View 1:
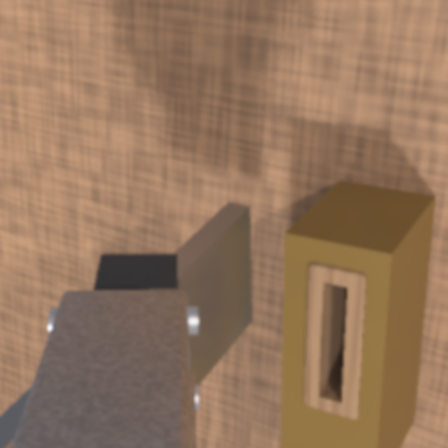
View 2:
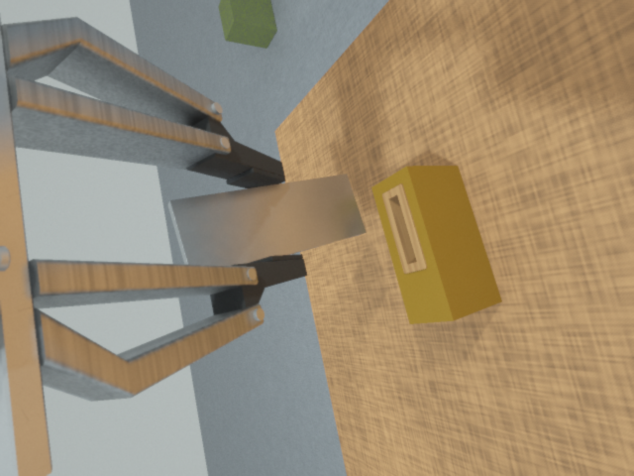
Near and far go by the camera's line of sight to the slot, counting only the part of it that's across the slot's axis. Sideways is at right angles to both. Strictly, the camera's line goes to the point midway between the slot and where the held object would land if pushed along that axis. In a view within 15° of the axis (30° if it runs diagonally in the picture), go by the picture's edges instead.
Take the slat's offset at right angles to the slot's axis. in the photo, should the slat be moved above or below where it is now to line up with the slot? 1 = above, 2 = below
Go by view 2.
2
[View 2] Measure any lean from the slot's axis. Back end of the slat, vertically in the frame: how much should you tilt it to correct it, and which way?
6°, up
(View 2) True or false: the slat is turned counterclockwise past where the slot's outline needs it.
False
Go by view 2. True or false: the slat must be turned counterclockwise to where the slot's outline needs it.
True
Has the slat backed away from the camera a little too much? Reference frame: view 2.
Yes
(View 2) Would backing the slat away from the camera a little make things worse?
Yes
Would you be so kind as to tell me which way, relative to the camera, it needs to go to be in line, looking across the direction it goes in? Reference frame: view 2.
Toward the camera
